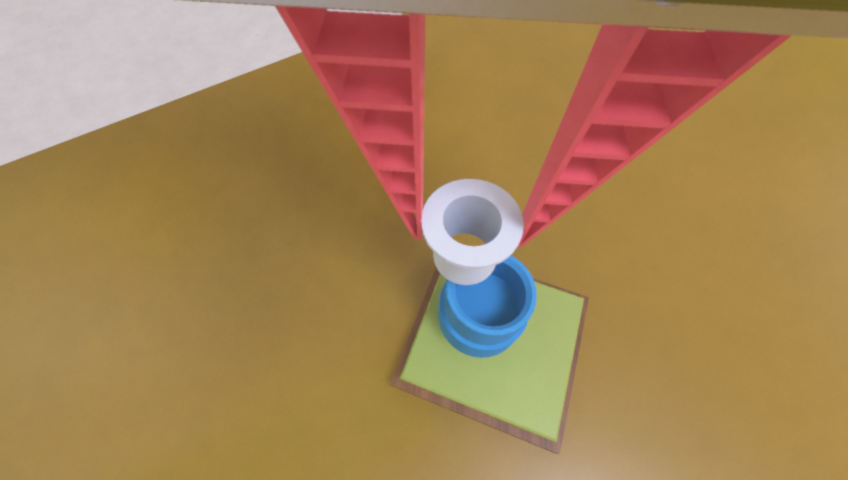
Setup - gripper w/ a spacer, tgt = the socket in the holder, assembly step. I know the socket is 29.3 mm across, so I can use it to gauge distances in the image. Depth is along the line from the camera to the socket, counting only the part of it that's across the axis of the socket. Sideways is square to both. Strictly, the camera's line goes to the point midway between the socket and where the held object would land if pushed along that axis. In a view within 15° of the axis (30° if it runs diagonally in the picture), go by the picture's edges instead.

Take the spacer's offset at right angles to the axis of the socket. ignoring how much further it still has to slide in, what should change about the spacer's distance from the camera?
make it closer
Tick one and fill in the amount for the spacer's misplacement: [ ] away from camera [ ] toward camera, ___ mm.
Away from camera, 7.6 mm
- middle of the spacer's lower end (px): (464, 255)
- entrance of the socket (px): (491, 289)
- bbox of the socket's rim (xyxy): [455, 257, 527, 325]
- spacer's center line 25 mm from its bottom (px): (471, 224)
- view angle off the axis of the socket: 22.1°
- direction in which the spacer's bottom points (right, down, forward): [0.01, 0.47, 0.89]
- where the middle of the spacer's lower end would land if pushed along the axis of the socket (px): (463, 261)
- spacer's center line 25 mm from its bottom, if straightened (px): (472, 225)
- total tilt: 0.8°
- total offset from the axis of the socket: 16.5 mm
